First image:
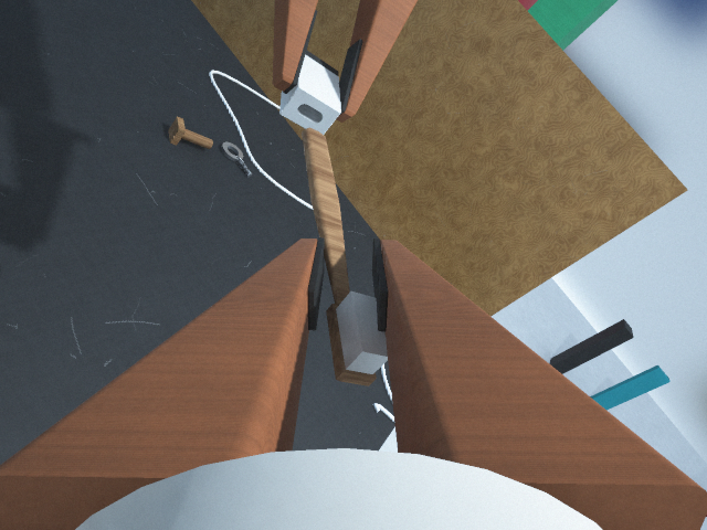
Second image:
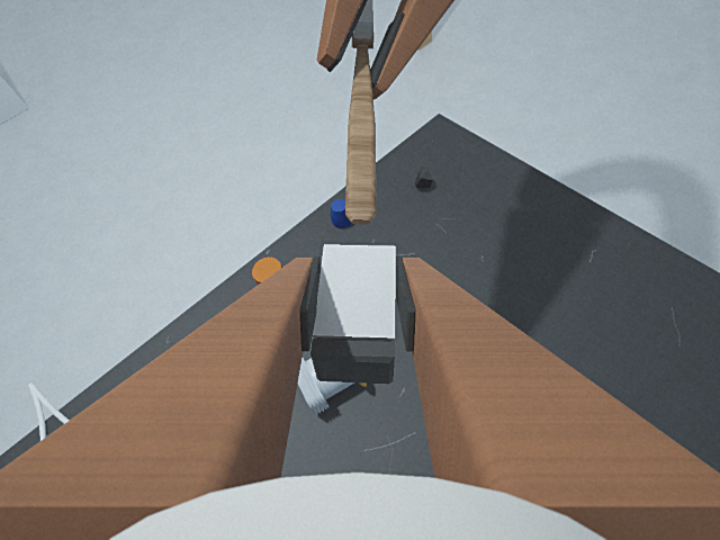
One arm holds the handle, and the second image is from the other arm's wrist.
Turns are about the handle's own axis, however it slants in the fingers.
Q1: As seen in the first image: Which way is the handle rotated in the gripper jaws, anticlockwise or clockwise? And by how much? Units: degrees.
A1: Clockwise, 29.8°
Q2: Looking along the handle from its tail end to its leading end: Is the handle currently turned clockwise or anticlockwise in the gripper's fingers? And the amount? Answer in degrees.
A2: Clockwise, 29.8°
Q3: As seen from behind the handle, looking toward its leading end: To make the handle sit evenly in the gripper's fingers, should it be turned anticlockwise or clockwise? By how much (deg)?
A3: Anticlockwise, 29.8°
